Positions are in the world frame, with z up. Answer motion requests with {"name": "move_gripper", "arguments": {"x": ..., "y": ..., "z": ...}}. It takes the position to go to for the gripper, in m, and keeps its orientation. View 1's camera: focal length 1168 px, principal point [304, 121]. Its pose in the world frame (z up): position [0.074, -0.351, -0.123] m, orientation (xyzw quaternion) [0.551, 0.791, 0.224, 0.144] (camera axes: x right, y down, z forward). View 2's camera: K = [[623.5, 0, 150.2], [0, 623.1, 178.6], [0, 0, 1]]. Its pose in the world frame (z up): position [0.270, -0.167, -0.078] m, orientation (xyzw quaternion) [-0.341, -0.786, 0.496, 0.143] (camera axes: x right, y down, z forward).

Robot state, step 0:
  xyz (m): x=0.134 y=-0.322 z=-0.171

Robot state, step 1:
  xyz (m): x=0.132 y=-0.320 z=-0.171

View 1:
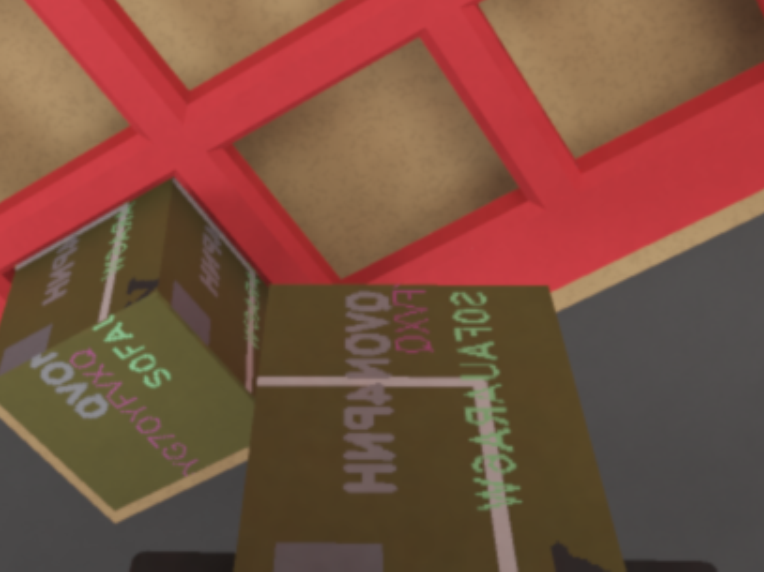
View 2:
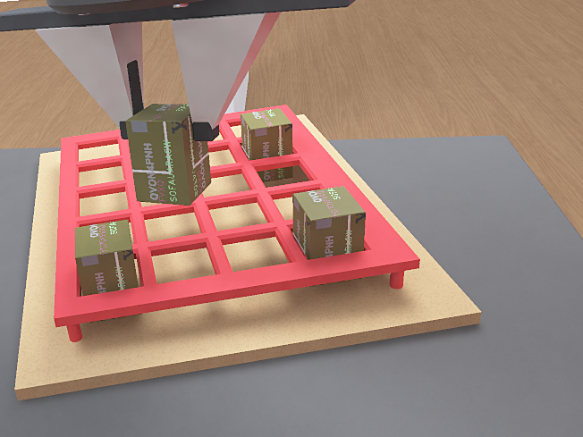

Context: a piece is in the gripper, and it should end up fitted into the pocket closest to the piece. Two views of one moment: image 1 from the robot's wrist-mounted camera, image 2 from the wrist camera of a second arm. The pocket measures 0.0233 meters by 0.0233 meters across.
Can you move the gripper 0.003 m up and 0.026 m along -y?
{"name": "move_gripper", "arguments": {"x": 0.132, "y": -0.346, "z": -0.168}}
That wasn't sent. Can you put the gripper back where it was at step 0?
{"name": "move_gripper", "arguments": {"x": 0.134, "y": -0.322, "z": -0.171}}
